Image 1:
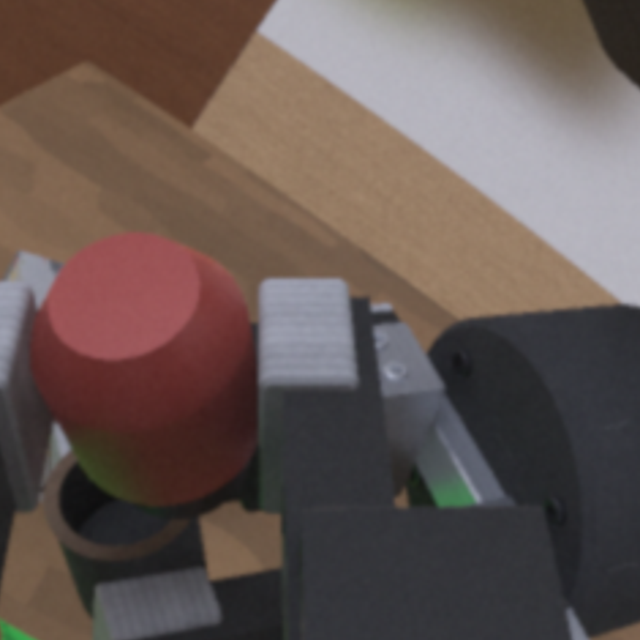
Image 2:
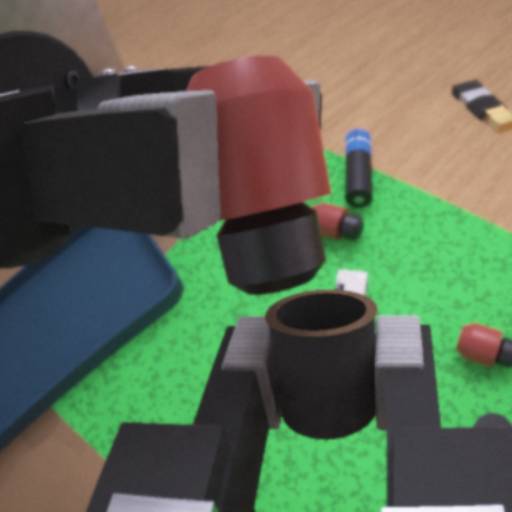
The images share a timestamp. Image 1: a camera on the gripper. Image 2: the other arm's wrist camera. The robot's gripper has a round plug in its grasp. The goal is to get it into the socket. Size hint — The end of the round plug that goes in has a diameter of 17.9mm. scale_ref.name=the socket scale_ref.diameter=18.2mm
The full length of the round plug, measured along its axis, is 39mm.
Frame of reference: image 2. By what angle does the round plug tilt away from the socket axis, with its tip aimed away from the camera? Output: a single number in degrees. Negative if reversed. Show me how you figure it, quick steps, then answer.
If it were straight, the round plug would be seen about 69° from end-on
It's seen about 78° from end-on
Its back end leans 78 - 69 = 9° farther from the camera, so its tip points closer to the camera
So: -9
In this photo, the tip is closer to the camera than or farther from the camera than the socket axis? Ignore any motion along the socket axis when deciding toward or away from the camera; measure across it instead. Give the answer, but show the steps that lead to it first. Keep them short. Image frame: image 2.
Image 2: tip at [280, 284], socket at [321, 310]
Image 1: tip at [185, 466], socket at [120, 492]
Let g be the gap along the axis, d the offset away from image 2's camera, and s the offset to the right in image 2
s ≈ -7.3 mm
In image 2 it looks 5.3 mm out along the axis: 0.91 g + 0.41 d + 0.02 s = 5.3
In image 1 it looks 9.2 mm across the axis (right is positive): -0.97 d - 0.22 s = 9.2
Solving: g = 9.5 mm, d = -7.8 mm
So: closer
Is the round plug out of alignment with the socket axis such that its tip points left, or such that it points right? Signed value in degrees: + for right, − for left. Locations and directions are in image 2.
7
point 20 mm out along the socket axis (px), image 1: [97, 401]
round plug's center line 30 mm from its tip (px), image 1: [140, 341]
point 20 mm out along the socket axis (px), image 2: [314, 212]
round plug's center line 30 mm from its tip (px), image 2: [245, 117]
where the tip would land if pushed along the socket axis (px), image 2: [285, 331]
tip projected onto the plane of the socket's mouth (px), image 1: [191, 506]
